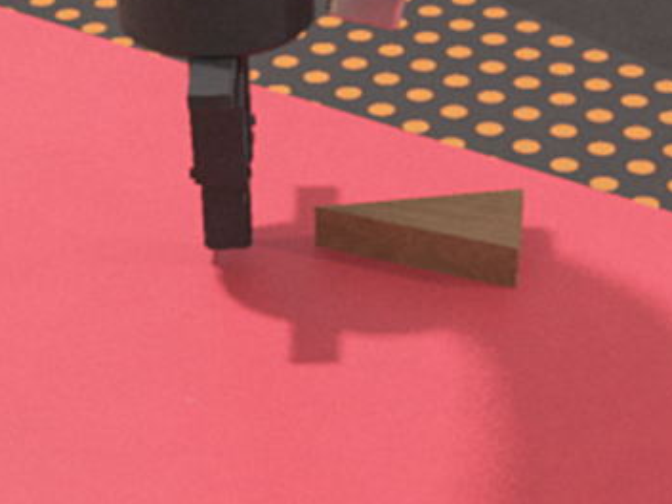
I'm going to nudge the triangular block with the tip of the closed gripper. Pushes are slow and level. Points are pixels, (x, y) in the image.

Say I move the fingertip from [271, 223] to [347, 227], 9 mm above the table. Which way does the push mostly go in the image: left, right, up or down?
right

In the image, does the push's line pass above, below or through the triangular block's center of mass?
Through it

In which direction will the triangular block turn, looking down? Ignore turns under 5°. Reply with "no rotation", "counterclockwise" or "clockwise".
no rotation
